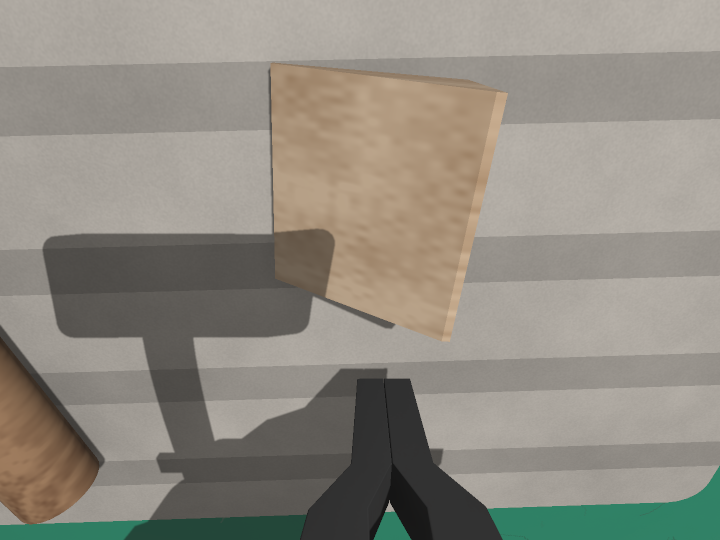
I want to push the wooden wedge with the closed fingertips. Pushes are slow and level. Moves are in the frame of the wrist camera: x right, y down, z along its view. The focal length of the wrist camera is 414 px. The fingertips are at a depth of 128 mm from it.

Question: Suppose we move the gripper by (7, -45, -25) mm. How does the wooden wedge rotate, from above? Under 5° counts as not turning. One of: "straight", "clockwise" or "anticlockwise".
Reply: anticlockwise

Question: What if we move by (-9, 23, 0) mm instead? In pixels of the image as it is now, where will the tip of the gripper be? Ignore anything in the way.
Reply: (352, 473)

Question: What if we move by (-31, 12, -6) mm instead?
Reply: (278, 444)
